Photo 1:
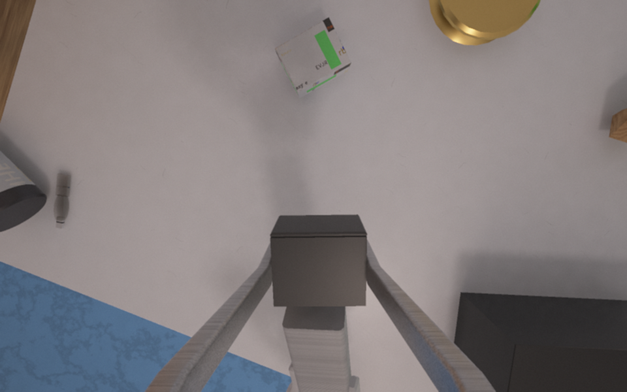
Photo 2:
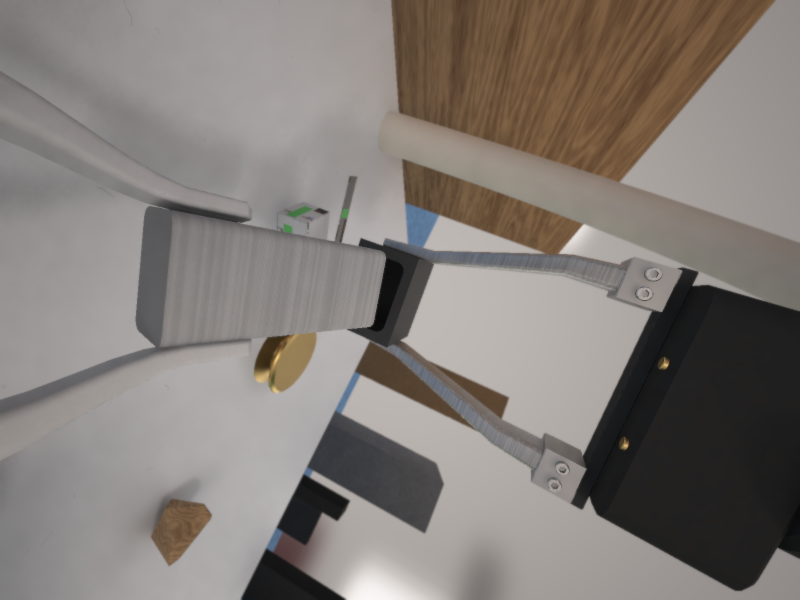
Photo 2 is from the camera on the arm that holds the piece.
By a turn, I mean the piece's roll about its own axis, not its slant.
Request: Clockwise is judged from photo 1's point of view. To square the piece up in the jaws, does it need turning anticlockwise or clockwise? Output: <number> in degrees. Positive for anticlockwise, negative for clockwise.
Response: -14.1

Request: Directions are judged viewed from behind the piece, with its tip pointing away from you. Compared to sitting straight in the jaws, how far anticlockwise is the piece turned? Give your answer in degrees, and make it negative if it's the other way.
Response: -14.1

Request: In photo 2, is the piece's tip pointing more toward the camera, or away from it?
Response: Away
